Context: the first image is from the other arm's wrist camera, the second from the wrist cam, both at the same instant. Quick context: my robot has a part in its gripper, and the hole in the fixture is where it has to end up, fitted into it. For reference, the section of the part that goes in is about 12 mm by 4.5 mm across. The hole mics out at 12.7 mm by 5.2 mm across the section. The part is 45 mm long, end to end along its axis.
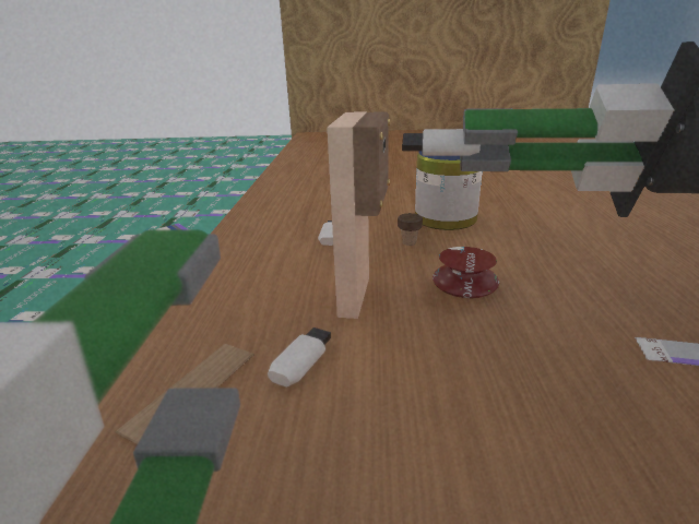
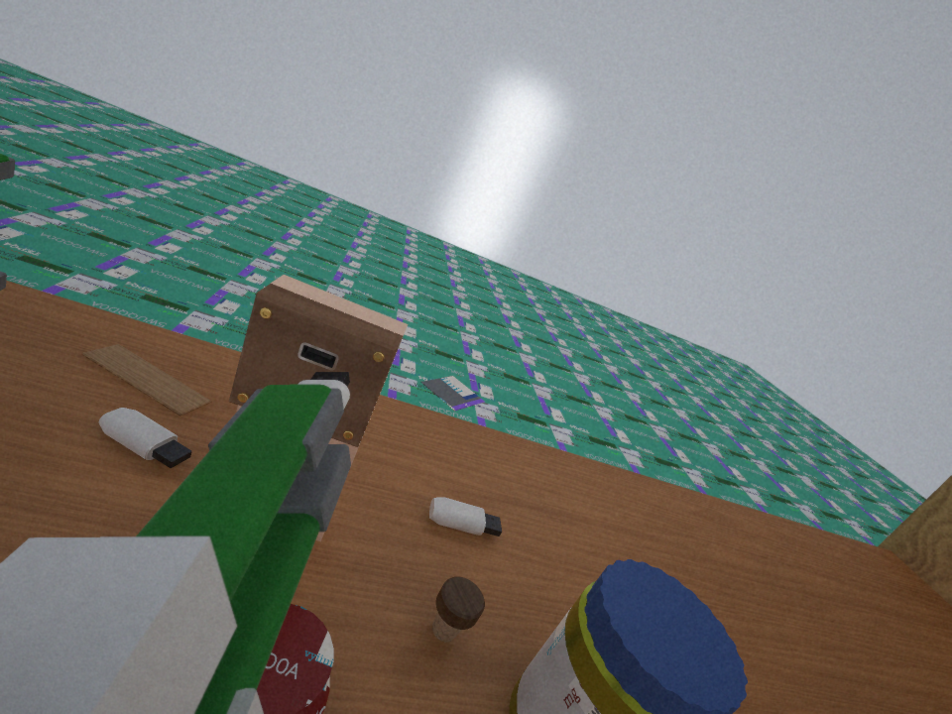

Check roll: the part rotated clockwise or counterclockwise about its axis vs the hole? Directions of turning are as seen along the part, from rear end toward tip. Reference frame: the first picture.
counterclockwise

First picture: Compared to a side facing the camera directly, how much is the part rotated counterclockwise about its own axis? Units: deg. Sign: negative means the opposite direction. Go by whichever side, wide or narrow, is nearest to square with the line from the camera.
35

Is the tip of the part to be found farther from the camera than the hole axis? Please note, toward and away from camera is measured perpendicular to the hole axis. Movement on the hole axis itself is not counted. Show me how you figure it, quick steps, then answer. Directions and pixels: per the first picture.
The first picture: tip at [402, 142], hole at [384, 145]
The second picture: tip at [333, 376], hole at [318, 356]
Let g be the gap along the axis, d the offset away from the first picture's camera, and s the offset downward in the first picture
s ≈ -1.7 mm
In the first picture it looks 11.0 mm out along the axis: 1.0 g + 0.1 d = 11.0
In the second picture it looks 8.5 mm across the axis (right is positive): 1.0 d + 0.09 s = 8.5
Solving: g = 10.1 mm, d = 8.7 mm
Answer: yes

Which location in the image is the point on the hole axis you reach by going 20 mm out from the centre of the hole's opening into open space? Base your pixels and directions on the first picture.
[418, 145]

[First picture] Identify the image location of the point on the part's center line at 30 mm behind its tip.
[453, 142]

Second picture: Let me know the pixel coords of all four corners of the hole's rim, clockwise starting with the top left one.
[303, 344], [336, 356], [332, 368], [300, 356]

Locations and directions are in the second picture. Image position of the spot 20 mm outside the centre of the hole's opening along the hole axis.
[300, 380]

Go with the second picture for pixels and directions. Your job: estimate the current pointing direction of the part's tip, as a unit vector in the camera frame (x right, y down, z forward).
[0.01, -0.40, 0.92]

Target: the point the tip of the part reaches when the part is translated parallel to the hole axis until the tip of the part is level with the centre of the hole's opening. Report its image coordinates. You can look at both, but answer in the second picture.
[340, 365]

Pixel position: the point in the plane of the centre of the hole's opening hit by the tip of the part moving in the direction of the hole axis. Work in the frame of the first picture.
[385, 142]
